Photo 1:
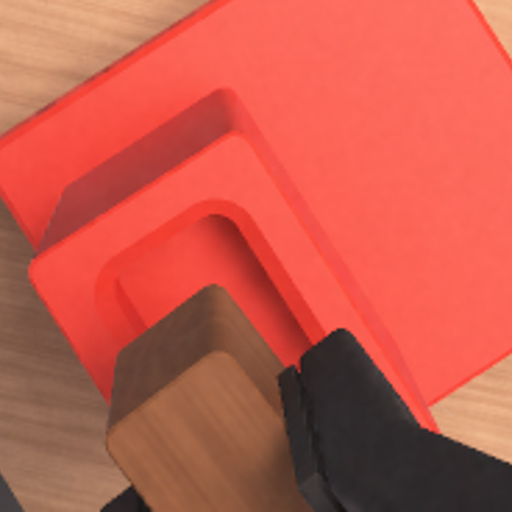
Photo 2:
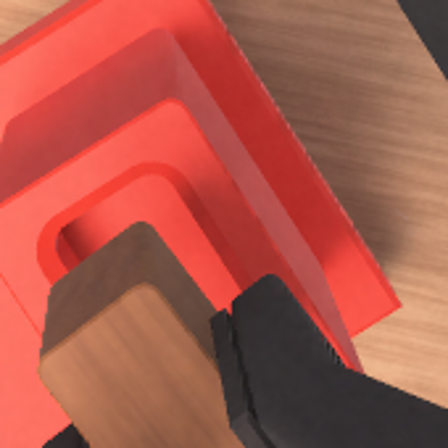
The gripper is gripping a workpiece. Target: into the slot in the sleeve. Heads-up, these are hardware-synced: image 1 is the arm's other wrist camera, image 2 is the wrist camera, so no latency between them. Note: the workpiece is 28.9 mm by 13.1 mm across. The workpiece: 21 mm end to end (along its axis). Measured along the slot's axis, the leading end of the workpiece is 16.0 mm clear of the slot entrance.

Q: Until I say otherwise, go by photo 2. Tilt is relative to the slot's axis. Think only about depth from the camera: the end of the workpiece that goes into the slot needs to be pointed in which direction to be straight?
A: Toward the camera
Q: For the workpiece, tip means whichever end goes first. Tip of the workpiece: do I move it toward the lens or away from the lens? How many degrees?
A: Toward the lens, 2°
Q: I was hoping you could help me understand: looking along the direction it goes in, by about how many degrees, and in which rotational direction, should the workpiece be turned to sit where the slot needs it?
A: 5° clockwise
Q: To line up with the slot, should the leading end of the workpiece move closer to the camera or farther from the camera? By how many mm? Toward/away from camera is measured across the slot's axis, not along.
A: Farther, 1.7 mm
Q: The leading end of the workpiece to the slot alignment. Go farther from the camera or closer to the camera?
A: Farther
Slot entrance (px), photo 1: (242, 371)
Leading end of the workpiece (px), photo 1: (253, 437)
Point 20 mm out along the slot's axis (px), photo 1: (250, 433)
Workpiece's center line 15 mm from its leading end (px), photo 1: (261, 502)
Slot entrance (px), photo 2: (177, 321)
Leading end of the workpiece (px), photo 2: (179, 366)
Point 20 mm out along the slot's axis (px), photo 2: (185, 399)
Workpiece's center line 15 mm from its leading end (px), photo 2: (186, 427)
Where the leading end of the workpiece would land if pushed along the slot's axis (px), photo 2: (173, 307)
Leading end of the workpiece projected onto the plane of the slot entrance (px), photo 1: (246, 386)
